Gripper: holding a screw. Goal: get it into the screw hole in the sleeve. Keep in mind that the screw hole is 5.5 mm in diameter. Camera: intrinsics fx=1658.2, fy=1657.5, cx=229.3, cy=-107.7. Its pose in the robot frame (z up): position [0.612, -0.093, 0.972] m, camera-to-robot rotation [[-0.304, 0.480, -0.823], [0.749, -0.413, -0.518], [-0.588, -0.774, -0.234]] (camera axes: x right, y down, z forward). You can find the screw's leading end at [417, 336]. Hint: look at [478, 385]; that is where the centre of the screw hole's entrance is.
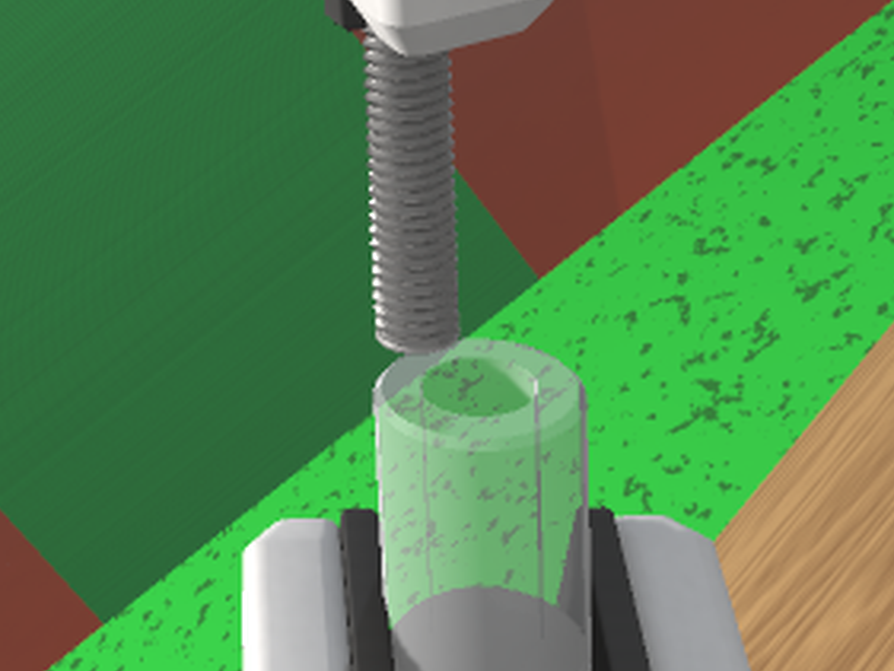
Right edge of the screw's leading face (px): [461, 336]
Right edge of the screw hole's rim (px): [537, 385]
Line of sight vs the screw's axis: 63.8°
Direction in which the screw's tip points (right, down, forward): [0.06, 0.98, 0.19]
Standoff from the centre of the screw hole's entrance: 3.3 mm
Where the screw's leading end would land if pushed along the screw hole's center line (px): [420, 400]
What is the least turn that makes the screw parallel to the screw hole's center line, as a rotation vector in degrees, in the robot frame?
[0, 1, -1]
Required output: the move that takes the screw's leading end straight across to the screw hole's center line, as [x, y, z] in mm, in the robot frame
[-1.9, 1.8, -1.6]
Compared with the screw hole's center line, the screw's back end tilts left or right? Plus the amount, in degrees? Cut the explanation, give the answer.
Right, 0.2°
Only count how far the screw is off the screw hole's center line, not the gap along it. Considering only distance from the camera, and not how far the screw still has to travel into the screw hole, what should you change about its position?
Move it farther from the camera
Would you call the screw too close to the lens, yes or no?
Yes
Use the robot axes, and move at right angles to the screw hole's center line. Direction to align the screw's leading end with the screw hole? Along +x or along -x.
-x
